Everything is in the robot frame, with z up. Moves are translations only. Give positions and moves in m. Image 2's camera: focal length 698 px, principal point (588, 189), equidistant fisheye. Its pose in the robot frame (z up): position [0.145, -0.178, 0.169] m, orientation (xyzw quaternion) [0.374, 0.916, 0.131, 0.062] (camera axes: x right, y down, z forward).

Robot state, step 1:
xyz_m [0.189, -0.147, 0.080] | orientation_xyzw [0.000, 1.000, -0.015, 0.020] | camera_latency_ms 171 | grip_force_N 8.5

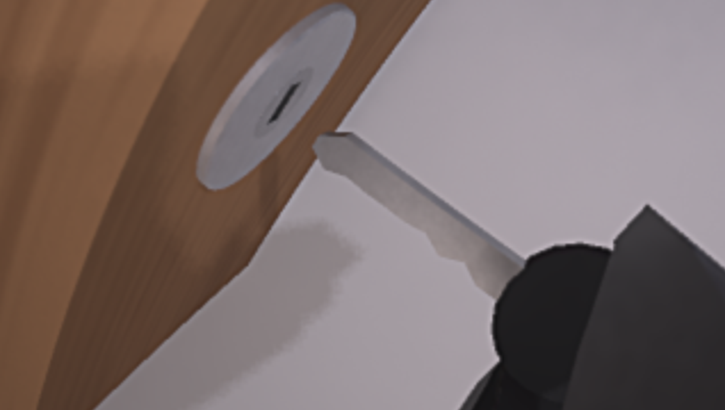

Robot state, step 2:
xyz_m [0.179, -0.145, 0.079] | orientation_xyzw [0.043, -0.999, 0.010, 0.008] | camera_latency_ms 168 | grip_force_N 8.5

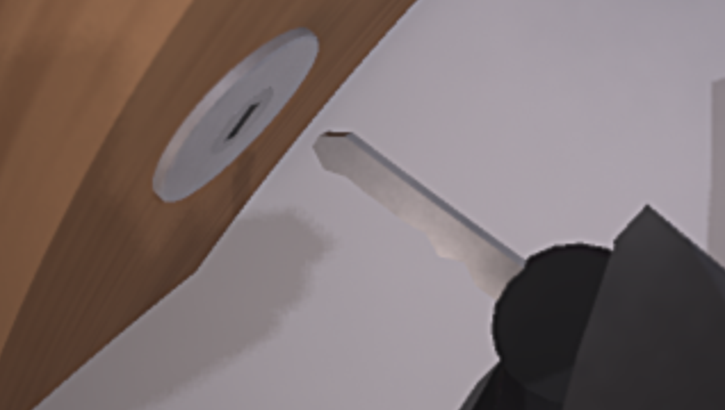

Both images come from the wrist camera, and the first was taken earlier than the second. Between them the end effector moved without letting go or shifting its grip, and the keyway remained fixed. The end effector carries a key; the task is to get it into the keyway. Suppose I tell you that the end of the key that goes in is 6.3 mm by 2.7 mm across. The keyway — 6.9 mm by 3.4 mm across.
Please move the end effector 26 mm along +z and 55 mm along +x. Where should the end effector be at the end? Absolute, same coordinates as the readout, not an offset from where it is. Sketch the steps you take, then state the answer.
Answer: Now at [0.179, -0.145, 0.079]
Move by [0.055, 0.000, 0.026]
x: 0.179 + 0.055 = 0.234
y: -0.145 + 0.000 = -0.145
z: 0.079 + 0.026 = 0.105
So: [0.234, -0.145, 0.105]
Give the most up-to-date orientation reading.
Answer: [0.043, -0.999, 0.010, 0.008]
